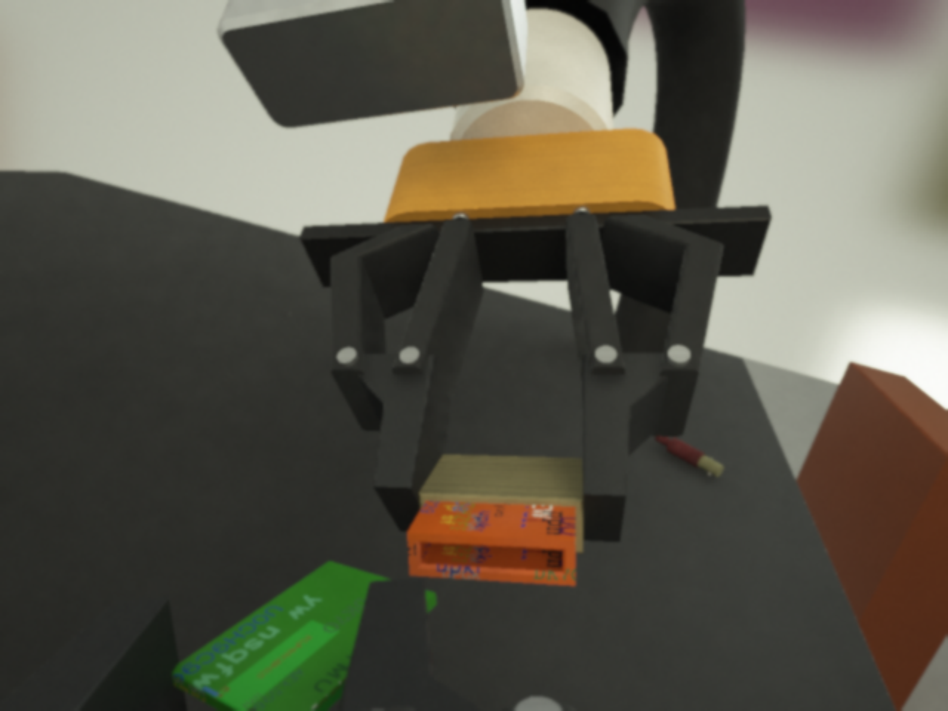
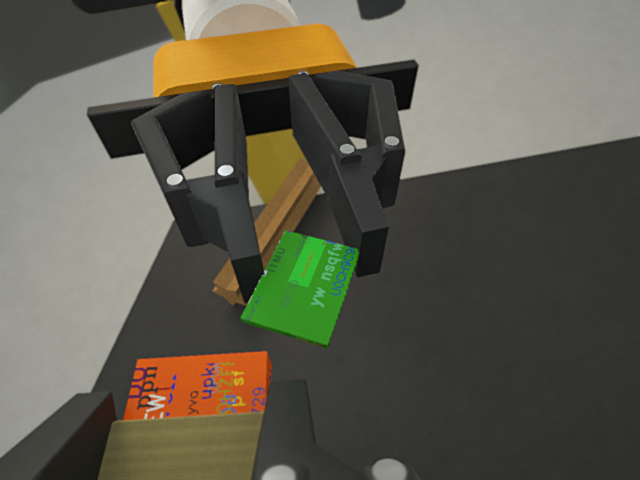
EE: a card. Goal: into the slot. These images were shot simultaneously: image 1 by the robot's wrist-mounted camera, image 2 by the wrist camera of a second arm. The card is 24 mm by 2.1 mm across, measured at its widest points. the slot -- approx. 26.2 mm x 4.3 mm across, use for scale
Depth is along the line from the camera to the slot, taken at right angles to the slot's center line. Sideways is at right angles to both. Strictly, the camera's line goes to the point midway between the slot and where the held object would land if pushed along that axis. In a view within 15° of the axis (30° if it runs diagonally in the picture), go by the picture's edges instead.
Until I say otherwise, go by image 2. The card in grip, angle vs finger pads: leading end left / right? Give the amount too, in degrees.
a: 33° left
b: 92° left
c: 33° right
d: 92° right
a
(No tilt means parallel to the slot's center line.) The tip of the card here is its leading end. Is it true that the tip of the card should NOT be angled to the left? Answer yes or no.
yes
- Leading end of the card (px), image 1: (380, 580)
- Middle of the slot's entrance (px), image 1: (489, 558)
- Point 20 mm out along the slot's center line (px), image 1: (470, 628)
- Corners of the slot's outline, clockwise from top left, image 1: (419, 544), (562, 551), (562, 573), (420, 565)
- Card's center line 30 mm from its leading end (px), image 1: (235, 697)
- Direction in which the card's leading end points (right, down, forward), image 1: [0.51, -0.20, 0.83]
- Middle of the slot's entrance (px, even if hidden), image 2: (207, 362)
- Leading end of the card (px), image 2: (283, 333)
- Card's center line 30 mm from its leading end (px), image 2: (319, 246)
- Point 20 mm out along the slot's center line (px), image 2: (216, 291)
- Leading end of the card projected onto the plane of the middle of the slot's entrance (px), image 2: (283, 359)
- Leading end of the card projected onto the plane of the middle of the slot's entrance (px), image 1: (392, 560)
